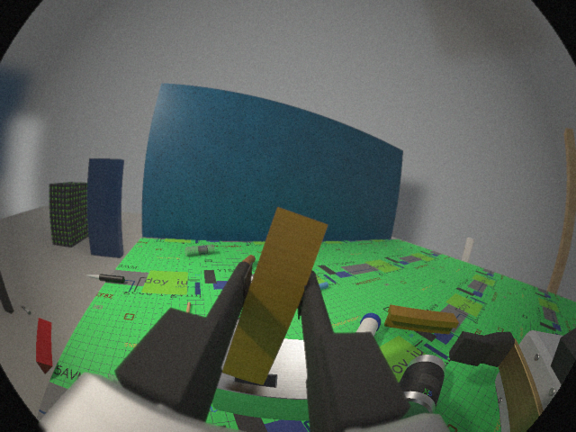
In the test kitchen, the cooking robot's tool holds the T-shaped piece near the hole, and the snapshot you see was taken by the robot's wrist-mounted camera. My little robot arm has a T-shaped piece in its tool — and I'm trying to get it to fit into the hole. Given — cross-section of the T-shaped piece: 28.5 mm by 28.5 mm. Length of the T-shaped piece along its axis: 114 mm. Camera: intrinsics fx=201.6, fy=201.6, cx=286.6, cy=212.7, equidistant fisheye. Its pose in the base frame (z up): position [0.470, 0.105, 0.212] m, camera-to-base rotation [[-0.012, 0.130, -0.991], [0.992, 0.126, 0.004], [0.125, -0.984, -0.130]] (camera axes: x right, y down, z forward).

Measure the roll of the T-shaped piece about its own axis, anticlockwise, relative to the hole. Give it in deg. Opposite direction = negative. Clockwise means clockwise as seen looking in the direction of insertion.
1

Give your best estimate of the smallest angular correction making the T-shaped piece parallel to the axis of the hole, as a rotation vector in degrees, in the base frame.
[12, 11, 0]

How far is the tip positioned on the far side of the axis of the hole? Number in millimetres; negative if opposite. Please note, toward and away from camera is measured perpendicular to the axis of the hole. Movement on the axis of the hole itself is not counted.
-4.5

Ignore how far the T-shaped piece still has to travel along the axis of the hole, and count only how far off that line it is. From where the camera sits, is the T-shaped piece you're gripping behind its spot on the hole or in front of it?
In front

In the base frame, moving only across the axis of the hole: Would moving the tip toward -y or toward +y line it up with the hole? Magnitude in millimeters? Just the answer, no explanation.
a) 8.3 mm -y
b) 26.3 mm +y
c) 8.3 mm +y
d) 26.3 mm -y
c

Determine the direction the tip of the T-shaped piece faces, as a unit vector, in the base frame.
[0.20, -0.21, -0.96]

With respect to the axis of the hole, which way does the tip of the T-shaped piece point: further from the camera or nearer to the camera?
Nearer

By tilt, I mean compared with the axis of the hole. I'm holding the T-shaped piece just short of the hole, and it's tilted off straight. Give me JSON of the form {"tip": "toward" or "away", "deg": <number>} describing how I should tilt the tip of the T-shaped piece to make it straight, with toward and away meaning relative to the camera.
{"tip": "away", "deg": 10}

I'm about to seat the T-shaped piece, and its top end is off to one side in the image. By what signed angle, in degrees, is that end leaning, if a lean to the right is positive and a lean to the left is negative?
13°
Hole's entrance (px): (257, 369)
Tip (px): (245, 367)
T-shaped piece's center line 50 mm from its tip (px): (265, 312)
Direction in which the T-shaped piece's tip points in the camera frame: [-0.33, 0.94, -0.07]
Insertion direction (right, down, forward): [-0.13, 0.98, 0.13]
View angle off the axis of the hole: 37°
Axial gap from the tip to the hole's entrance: 8.0 mm
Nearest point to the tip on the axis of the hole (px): (257, 363)
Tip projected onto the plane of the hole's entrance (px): (245, 373)
